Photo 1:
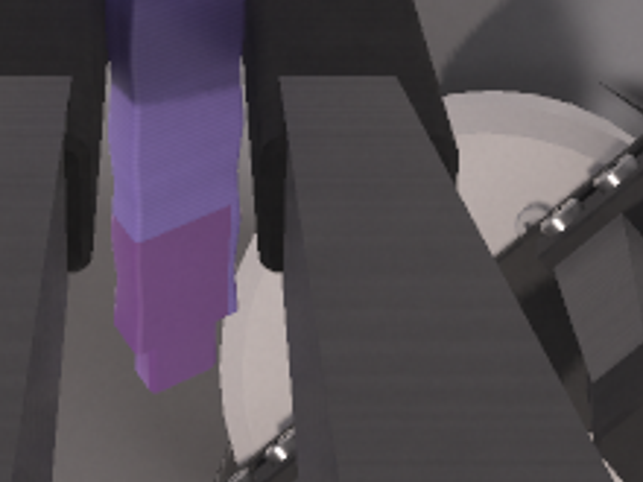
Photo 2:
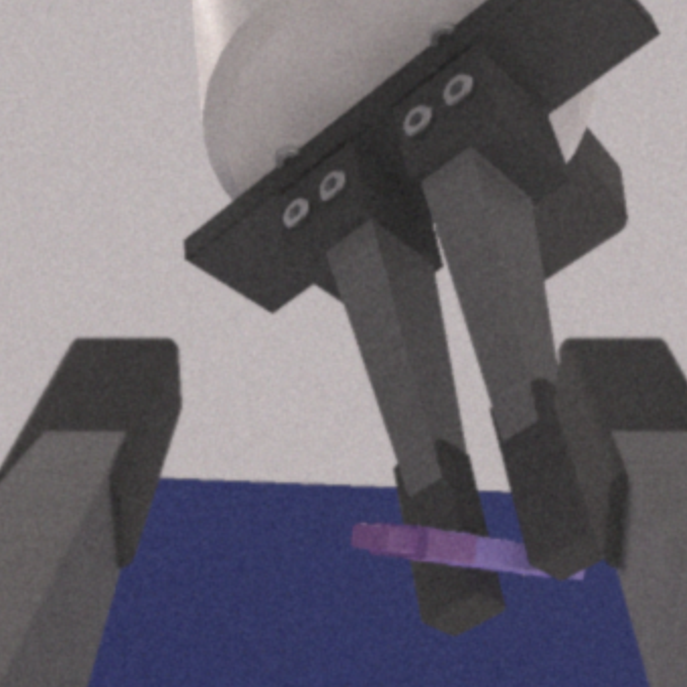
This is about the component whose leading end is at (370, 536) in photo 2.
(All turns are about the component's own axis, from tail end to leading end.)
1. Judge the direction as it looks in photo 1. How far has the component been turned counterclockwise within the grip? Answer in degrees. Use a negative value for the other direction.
29.7

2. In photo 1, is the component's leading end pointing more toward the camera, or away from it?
Away
